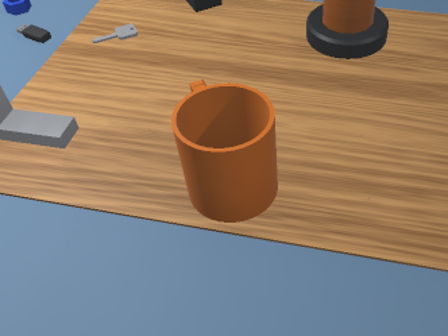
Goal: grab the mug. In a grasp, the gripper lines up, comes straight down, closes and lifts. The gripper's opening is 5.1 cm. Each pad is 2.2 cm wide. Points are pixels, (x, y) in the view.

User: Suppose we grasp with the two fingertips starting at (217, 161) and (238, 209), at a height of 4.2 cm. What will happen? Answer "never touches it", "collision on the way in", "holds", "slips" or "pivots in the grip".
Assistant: holds
